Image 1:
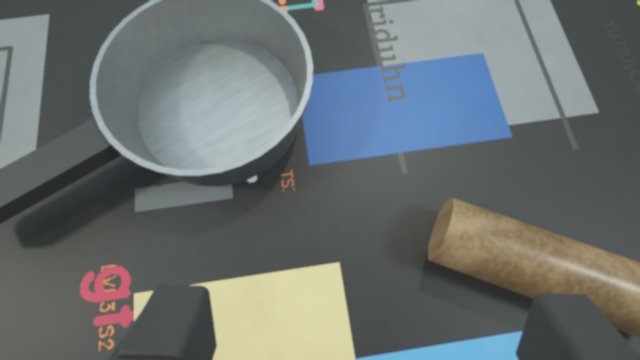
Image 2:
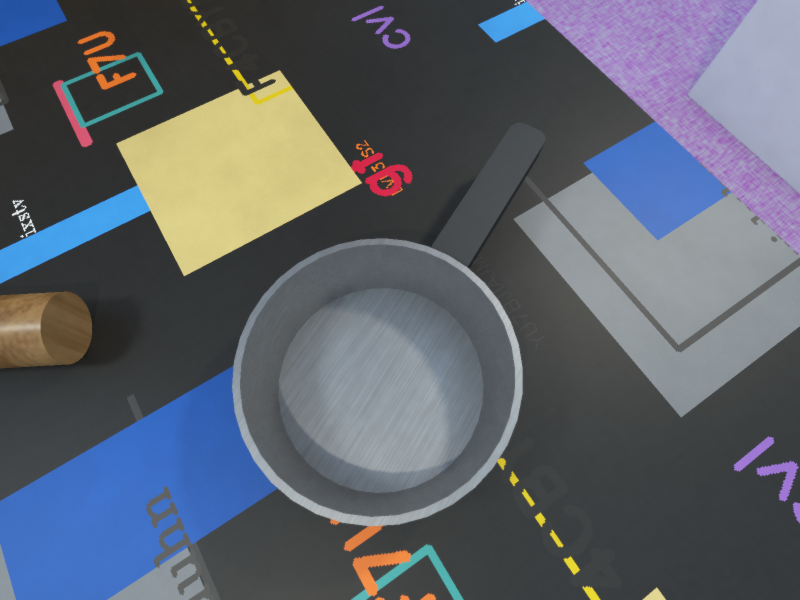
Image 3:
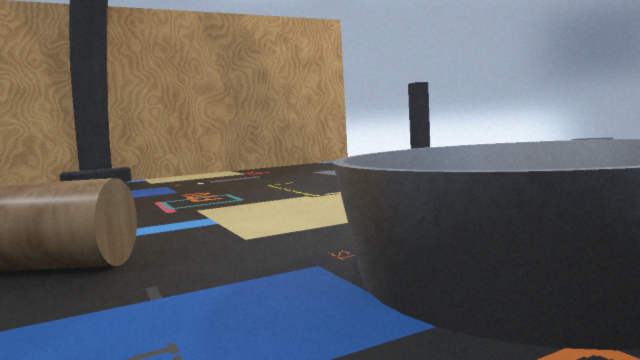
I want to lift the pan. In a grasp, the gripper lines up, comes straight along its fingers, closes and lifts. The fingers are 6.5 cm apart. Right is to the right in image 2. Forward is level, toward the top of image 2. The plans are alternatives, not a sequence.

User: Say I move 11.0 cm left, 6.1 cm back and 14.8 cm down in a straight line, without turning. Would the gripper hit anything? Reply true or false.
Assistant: true

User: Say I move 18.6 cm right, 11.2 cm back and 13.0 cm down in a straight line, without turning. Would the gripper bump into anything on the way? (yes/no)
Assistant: yes
